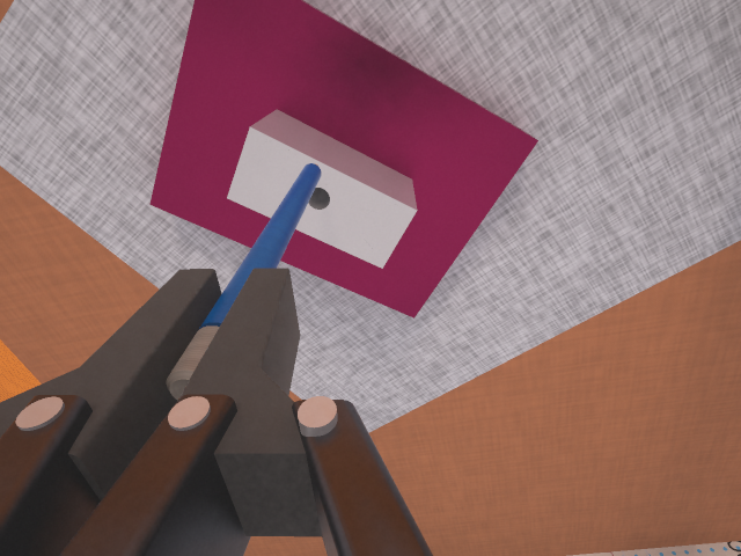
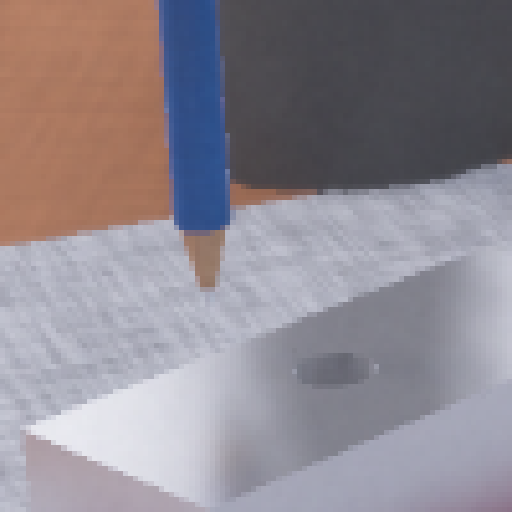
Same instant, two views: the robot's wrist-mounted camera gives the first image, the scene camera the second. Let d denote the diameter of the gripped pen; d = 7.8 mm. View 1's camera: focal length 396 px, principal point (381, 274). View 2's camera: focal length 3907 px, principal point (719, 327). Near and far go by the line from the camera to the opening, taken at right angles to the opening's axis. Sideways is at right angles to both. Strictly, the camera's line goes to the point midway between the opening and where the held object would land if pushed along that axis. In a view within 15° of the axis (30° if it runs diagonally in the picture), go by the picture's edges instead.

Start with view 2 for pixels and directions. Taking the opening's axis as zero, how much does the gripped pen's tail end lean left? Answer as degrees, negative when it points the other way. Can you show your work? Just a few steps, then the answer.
Leading end at (209, 308)
30 mm back along its center line: (194, 97)
If it were straight, that would be at (194, 97)
The difference has a component of 0.0 px right
At about 7.67 px/mm, that's 0.0 / 7.67 = 0.0 mm
Its tail end leans asin(0.0 / 30) = 0° that way
Final answer: 0
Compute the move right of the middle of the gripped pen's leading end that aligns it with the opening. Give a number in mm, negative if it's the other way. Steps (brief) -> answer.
Leading end at (209, 308), opening at (334, 369)
Gap along the axis ≈ 6.5 mm
Pushed straight in, it lands at (212, 352)
Its miss has a component of 120.7 px left
Scale that way ≈ 7.49 px/mm
Offset = 120.7 / 7.49 = 16.1 mm
Final answer: 16.1
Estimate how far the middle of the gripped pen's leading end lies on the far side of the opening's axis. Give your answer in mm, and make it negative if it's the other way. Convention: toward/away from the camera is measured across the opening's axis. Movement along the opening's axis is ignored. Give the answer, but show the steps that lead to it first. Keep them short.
View 2: leading end at (209, 308), opening at (334, 369)
View 1: leading end at (316, 164), opening at (318, 198)
Let g be the gap along the axis, d the offset away from view 2's camera, and s the offset to the right in view 2
s ≈ -16.1 mm
In view 2 it looks 9.3 mm out along the axis: 0.92 g + 0.39 d + 0.01 s = 9.3
In view 1 it looks -13.3 mm out along the axis: 0.38 g - 0.7 d + 0.6 s = -13.3
Solving: g = 6.6 mm, d = 8.8 mm
Final answer: 8.8
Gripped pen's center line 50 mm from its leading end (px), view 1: (293, 206)
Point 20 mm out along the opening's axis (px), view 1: (311, 214)
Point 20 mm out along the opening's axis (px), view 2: (326, 230)
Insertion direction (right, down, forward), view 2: [0.02, 0.92, 0.39]
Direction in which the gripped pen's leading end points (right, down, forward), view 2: [0.02, 0.92, 0.39]
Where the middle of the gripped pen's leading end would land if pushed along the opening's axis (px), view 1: (319, 160)
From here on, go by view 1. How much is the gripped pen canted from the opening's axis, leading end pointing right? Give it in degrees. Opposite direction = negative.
0
